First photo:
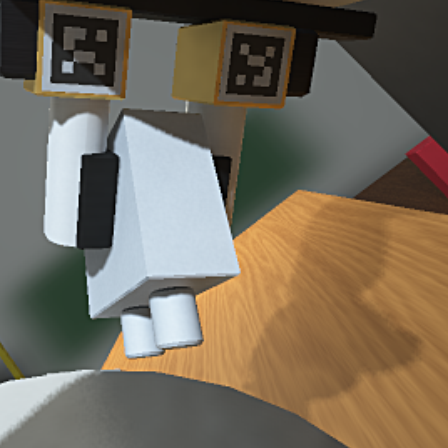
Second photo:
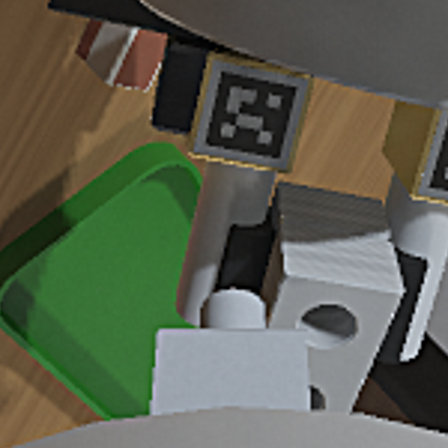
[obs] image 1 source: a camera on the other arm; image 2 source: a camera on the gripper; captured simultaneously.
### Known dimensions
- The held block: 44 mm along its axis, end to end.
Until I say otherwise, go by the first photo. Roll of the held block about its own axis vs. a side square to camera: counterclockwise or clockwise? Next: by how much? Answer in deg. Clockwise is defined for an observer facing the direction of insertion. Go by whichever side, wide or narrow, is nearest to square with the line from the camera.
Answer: counterclockwise, 22.6°
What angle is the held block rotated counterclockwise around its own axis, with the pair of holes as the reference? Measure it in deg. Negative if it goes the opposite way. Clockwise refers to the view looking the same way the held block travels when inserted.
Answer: 13.3
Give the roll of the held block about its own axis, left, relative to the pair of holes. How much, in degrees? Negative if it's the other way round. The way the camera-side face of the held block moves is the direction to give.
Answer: -13.3
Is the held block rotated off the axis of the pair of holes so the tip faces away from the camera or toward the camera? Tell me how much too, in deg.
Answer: toward, 10.5°
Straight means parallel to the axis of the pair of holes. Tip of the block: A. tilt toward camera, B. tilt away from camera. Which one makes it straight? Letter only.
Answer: B
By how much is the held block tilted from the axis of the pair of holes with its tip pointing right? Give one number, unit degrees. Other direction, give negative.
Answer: 3.2
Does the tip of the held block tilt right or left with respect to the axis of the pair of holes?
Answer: right
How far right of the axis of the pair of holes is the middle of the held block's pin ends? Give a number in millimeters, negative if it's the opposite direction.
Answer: 16
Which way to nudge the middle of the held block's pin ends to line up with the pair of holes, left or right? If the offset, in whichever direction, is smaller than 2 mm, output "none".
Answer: left
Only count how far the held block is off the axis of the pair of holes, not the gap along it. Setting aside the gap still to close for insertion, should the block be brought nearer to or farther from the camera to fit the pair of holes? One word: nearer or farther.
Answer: farther
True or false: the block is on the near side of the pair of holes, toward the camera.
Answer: True
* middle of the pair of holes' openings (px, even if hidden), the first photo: (84, 384)
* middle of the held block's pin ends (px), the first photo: (161, 352)
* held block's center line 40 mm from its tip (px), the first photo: (134, 172)
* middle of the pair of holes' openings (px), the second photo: (311, 366)
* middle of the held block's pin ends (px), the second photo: (232, 340)
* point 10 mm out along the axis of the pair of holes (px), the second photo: (317, 422)
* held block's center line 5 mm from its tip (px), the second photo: (232, 373)
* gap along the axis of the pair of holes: 7 mm
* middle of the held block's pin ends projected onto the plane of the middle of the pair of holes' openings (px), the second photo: (233, 304)
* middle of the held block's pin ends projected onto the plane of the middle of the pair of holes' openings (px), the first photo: (164, 390)
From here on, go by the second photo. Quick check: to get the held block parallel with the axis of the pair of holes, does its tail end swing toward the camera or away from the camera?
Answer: toward
